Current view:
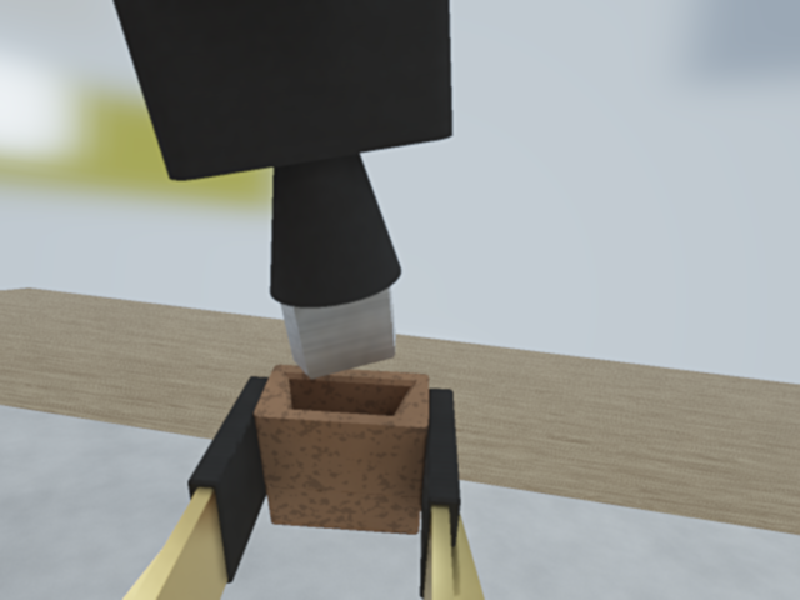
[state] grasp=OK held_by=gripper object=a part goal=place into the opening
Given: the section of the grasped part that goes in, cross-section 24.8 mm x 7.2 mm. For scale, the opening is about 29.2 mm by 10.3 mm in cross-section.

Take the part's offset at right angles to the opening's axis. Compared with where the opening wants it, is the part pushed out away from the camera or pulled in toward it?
Pushed out
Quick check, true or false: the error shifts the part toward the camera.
False
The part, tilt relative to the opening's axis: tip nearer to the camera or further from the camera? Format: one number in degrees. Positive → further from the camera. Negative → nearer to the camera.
-1
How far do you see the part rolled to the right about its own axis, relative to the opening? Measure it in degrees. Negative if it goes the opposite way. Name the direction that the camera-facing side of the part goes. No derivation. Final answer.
21
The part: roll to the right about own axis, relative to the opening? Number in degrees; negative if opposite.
21
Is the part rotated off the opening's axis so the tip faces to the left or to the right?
Right
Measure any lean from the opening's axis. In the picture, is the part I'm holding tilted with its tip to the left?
No
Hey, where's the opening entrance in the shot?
(346, 393)
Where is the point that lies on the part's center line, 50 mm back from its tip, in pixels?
(314, 139)
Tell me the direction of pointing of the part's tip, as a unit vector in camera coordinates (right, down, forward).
[0.08, 0.86, 0.51]
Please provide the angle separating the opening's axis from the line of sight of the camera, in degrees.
49 deg
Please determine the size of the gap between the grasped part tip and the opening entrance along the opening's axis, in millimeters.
5.3 mm
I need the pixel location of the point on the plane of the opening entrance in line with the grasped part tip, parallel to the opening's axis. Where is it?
(350, 377)
